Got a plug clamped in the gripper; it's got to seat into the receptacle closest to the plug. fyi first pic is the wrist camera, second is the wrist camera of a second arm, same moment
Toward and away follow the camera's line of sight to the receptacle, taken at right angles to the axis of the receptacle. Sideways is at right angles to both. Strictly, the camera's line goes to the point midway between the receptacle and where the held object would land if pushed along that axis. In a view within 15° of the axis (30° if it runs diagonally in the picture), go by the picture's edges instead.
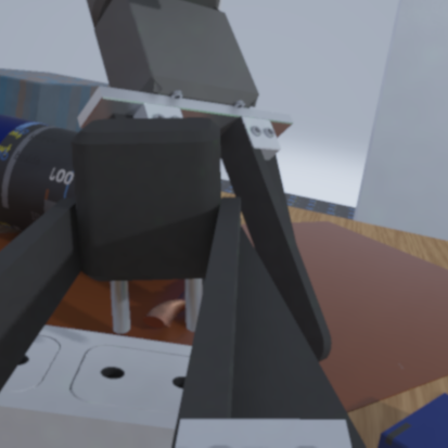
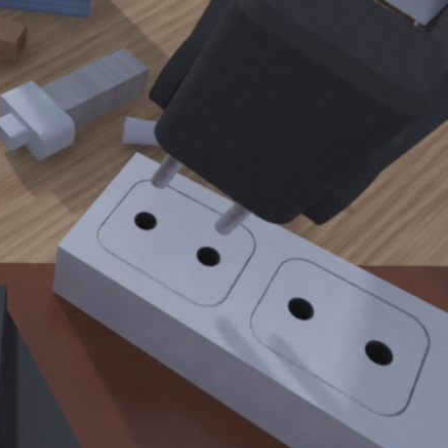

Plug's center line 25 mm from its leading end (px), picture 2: (246, 140)
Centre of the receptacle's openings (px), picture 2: (176, 238)
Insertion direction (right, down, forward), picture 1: [-0.18, 0.98, 0.13]
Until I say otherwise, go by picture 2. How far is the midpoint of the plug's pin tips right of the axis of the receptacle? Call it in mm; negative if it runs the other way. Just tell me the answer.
-0.5
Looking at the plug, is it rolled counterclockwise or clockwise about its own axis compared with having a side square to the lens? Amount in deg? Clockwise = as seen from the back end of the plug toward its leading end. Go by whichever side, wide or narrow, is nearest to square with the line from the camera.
3° counterclockwise
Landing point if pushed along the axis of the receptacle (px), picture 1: (150, 378)
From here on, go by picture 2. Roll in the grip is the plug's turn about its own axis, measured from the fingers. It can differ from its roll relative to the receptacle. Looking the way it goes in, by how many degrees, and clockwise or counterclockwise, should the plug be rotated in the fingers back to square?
It should be rotated 3° clockwise back to square.
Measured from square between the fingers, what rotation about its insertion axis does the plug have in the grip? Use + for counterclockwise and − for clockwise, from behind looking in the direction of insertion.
3°
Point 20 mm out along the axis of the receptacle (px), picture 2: (197, 192)
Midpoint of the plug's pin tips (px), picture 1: (158, 329)
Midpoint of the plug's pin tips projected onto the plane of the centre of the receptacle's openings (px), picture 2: (175, 236)
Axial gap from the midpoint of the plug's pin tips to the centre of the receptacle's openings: 14.0 mm
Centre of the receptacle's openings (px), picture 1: (148, 377)
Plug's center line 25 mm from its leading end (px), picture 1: (154, 239)
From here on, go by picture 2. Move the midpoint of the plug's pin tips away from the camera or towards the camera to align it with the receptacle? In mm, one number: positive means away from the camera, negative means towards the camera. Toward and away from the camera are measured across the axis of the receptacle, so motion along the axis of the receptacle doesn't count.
-0.4
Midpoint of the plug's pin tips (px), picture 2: (189, 205)
